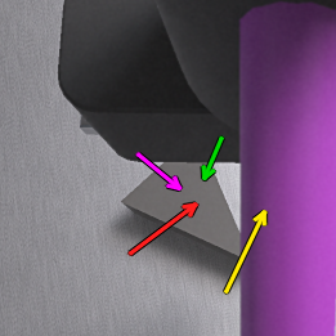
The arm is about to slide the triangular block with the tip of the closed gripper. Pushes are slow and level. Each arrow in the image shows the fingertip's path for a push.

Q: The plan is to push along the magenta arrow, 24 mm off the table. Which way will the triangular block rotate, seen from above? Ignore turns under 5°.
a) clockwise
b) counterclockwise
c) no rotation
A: c
